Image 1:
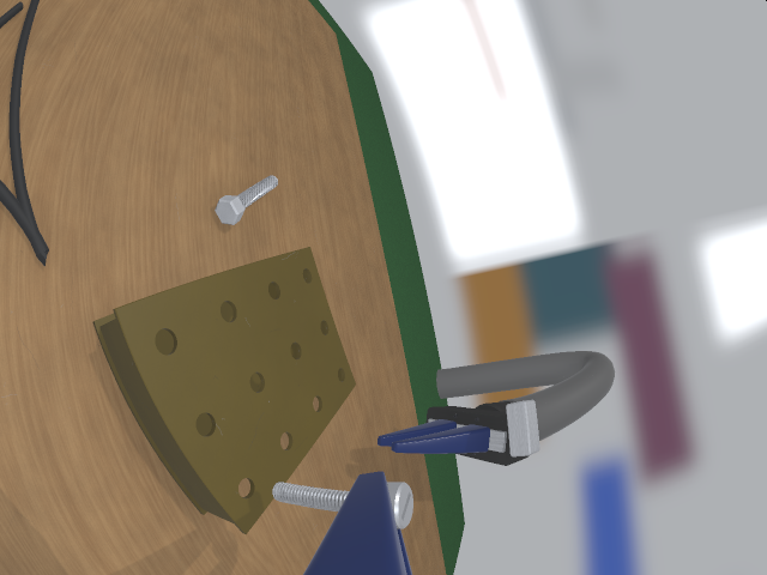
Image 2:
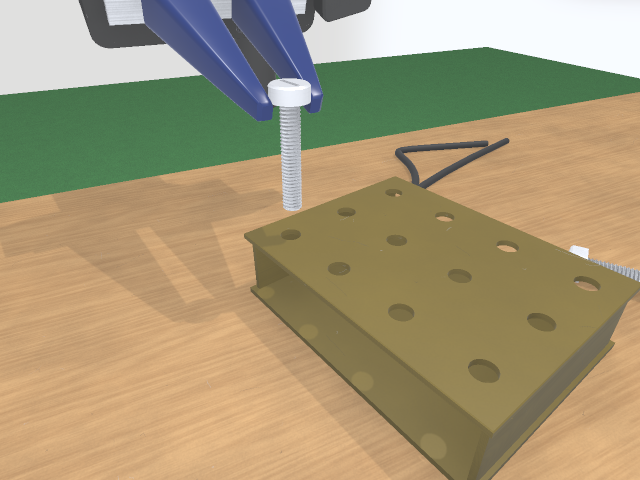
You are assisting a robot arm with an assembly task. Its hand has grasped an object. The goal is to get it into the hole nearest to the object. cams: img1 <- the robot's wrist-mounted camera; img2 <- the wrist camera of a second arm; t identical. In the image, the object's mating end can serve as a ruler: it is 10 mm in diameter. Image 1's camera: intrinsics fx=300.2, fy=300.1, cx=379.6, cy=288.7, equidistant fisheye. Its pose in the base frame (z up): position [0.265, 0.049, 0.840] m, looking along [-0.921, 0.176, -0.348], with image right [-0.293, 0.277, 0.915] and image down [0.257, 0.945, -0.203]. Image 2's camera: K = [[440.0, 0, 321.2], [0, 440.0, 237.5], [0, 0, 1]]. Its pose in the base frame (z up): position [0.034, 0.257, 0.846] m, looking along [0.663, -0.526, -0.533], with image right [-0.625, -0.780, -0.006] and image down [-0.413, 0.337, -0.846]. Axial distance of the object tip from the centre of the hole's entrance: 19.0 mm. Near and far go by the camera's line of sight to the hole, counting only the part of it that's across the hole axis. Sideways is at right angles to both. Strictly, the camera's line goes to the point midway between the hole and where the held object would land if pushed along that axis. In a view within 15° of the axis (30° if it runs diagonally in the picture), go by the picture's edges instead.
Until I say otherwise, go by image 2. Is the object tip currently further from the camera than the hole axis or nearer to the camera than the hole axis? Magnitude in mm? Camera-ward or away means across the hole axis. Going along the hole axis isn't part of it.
3.7 mm nearer
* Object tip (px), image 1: [279, 491]
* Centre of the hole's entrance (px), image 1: [246, 488]
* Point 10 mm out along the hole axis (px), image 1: [260, 492]
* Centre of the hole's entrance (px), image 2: [290, 234]
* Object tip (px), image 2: [292, 206]
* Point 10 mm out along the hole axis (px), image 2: [290, 218]
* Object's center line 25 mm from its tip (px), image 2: [291, 161]
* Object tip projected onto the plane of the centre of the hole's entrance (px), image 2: [293, 238]
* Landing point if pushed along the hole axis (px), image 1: [251, 484]
